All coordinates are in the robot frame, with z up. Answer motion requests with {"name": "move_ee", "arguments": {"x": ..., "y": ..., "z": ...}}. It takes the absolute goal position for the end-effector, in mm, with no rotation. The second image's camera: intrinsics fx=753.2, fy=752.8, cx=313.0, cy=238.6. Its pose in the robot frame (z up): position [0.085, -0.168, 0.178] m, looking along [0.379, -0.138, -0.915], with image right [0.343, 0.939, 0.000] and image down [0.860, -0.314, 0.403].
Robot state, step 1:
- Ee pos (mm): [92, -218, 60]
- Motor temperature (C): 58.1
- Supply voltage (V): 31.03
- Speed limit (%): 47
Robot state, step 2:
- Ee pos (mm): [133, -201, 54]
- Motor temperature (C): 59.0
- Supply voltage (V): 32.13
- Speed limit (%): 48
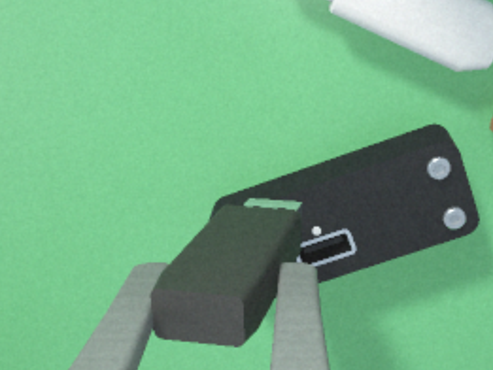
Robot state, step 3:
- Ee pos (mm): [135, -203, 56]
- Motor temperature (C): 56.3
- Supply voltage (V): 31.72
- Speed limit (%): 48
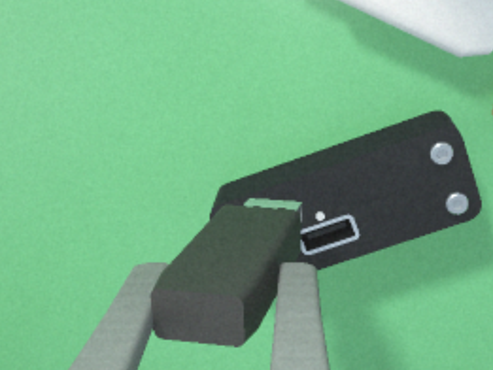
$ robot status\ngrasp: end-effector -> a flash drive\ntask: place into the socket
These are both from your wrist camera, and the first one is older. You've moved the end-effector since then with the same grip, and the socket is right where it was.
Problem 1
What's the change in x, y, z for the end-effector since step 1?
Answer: [43, 15, -4]
